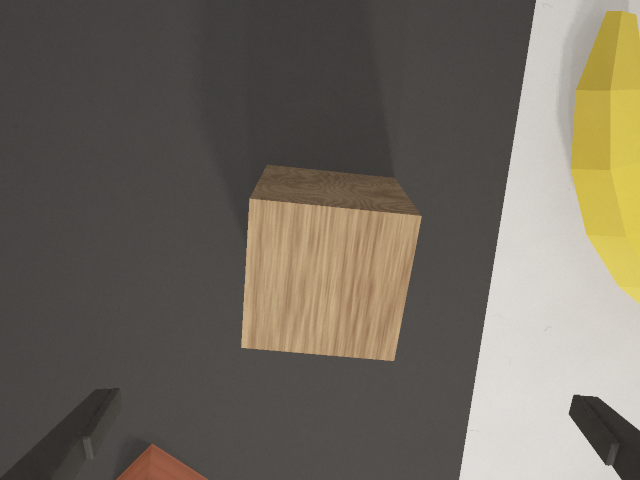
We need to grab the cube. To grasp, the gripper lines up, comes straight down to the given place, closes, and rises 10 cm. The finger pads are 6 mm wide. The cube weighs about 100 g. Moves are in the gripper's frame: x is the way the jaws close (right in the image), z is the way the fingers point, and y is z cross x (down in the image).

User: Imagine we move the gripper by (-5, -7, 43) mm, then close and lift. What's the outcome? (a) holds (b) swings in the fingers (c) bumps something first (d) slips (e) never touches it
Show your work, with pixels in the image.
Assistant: Open fingertips: (155, 291) and (492, 297)
Their height above the table: 62 mm
Way in: clear.
Between the pads: nothing. They close 7 mm short of it.
Answer: e

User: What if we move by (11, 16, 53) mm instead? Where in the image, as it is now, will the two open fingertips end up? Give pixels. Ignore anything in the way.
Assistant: (214, 336) and (514, 341)
